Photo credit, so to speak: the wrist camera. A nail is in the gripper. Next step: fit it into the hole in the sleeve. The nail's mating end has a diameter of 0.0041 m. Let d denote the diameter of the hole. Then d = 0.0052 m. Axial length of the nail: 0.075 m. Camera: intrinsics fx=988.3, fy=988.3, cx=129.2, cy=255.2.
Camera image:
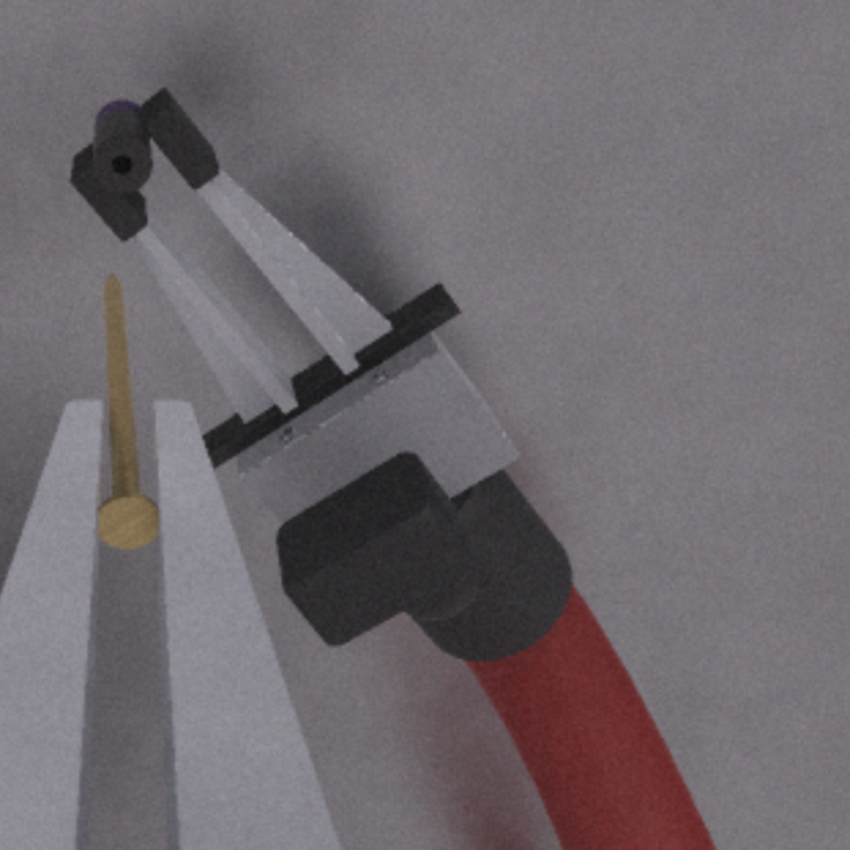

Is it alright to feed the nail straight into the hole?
Not yet. Tilt the nail's tail end 2° left, pivoting on its tip. Shift the nail 2 mm right and 2 mm towards the camera. Then slide it straight in.
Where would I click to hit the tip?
(111, 274)
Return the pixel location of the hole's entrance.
(122, 165)
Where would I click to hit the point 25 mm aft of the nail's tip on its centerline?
(116, 336)
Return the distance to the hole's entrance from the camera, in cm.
26.0 cm
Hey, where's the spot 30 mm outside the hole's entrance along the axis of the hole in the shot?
(122, 207)
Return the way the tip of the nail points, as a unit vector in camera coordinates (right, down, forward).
[-0.05, -0.43, 0.90]
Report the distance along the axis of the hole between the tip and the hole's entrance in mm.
64 mm
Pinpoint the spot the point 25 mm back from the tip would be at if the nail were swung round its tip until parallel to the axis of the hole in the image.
(111, 333)
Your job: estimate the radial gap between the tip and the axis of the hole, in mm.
3
